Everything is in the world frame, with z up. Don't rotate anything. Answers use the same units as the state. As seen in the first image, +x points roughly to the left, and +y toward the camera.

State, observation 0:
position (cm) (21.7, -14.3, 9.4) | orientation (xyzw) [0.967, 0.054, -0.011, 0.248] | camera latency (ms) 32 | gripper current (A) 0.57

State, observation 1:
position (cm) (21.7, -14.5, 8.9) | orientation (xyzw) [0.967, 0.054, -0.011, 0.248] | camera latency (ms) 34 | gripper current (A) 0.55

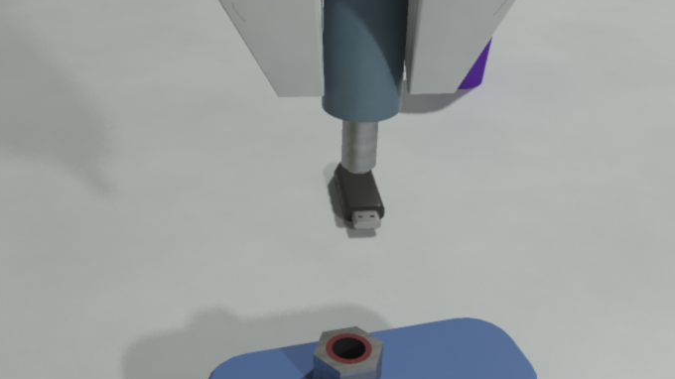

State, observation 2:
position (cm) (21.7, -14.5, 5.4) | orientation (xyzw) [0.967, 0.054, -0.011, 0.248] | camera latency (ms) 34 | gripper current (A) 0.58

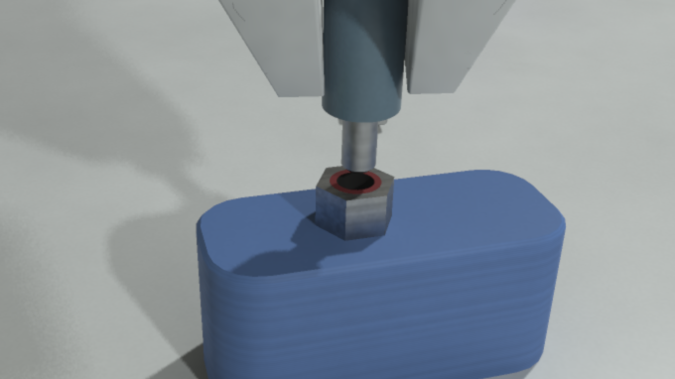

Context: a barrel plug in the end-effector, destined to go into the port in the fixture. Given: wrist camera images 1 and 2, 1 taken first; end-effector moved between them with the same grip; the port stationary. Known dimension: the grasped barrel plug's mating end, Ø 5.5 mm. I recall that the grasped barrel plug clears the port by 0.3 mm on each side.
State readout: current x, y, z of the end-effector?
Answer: (21.7, -14.5, 5.4)
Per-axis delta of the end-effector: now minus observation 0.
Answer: (0.0, -0.2, -4.0)
